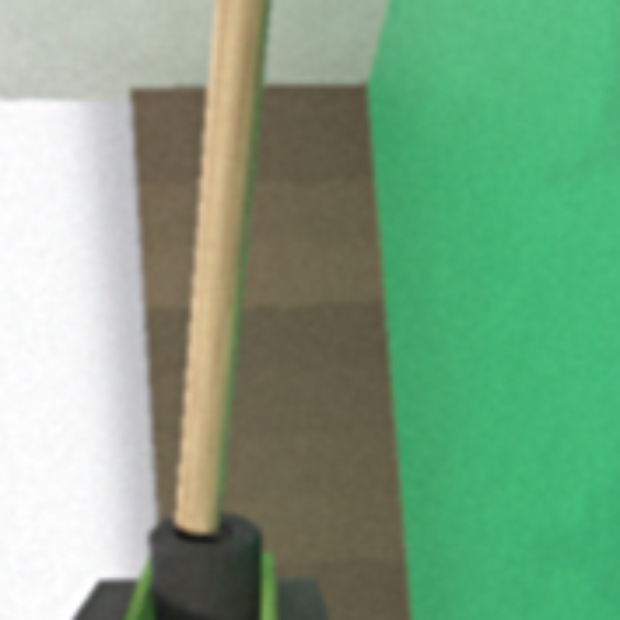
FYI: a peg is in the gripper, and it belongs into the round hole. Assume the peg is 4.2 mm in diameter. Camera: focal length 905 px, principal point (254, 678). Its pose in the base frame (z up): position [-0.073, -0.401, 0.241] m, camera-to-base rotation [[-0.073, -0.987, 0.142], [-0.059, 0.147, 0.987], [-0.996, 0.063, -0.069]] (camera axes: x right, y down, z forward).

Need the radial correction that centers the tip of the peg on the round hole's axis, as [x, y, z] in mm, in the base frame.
[-0.6, -0.7, -0.6]

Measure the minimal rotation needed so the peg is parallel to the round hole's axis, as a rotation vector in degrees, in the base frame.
[-4, -5, -1]

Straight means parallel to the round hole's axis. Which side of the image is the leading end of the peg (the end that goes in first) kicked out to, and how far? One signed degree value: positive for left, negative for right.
7°

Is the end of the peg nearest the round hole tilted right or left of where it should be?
left

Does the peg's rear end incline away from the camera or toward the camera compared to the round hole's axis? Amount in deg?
away, 1 degree

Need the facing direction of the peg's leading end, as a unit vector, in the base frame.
[-0.77, 0.62, 0.13]
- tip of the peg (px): (198, 523)
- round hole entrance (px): (204, 531)
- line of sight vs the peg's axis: 69 degrees
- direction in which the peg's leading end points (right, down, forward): [-0.11, 0.86, 0.50]
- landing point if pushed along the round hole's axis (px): (198, 527)
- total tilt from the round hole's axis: 7 degrees
